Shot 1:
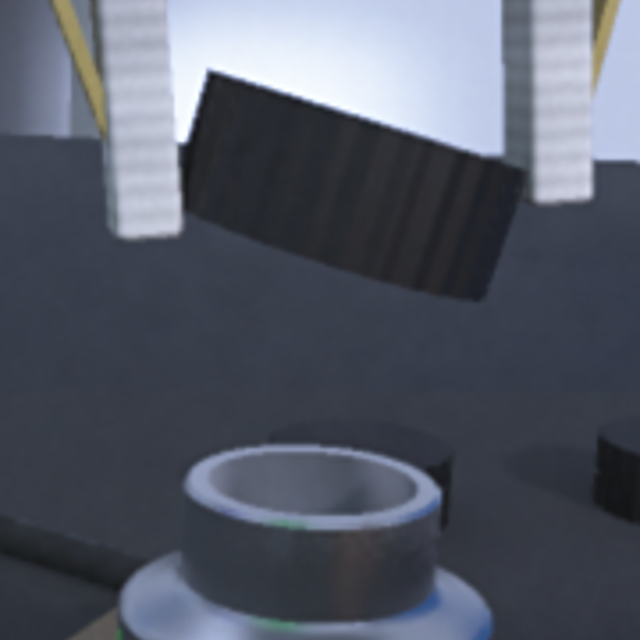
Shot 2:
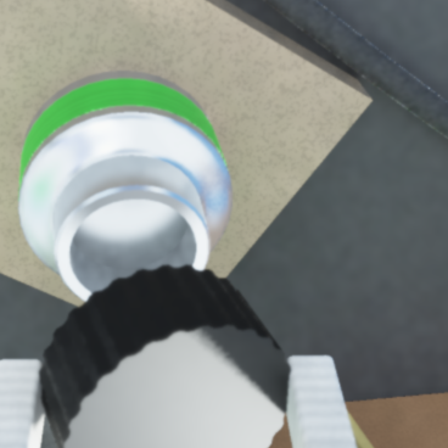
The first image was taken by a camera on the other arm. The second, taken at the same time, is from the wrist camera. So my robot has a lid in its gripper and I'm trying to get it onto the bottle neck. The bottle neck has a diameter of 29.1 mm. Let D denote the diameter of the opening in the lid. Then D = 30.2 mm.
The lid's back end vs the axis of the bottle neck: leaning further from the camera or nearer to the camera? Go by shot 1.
further
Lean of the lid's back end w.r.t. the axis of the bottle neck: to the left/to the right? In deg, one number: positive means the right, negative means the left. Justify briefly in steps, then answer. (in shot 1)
Leading end at [327, 247]
10 mm back along its center line: [355, 157]
If it were straight, that would be at [332, 154]
The difference has a component of 23.6 px to the right
At about 9.42 px/mm, that's 23.6 / 9.42 = 2.5 mm
Its back end leans asin(2.5 / 10) = 14° that way, so its leading end points to the left
Answer: 14
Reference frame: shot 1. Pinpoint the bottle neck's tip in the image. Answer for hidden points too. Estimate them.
[312, 481]
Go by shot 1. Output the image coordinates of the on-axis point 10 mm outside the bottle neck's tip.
[317, 395]
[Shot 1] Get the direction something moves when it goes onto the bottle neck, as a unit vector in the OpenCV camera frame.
[-0.05, 0.96, 0.27]
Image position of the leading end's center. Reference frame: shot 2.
[148, 357]
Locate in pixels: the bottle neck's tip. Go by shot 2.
[133, 253]
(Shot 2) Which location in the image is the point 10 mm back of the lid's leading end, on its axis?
[172, 403]
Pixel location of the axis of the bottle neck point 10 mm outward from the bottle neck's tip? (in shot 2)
[138, 288]
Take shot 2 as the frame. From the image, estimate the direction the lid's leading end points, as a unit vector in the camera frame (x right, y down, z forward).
[-0.34, -0.44, 0.83]
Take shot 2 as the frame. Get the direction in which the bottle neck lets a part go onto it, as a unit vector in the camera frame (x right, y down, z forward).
[-0.09, -0.47, 0.88]
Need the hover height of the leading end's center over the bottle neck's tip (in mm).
26.6 mm
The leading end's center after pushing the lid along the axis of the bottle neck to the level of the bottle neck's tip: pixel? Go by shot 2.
[133, 254]
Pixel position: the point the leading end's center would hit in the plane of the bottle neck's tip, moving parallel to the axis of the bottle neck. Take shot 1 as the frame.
[313, 482]
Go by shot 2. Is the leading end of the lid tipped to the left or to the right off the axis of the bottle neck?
left
